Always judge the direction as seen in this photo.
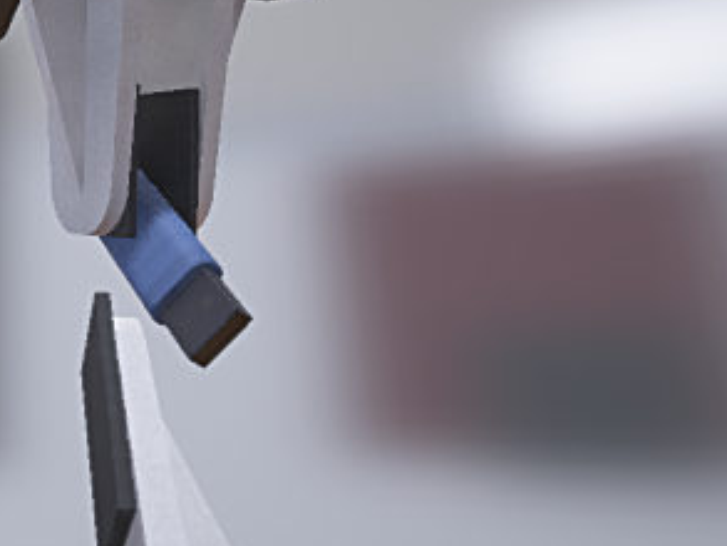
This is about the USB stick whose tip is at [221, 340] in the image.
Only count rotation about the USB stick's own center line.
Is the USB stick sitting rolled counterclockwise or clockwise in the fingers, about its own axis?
Clockwise

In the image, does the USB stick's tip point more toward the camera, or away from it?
Toward

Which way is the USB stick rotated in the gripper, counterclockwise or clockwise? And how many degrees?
Clockwise, 26°
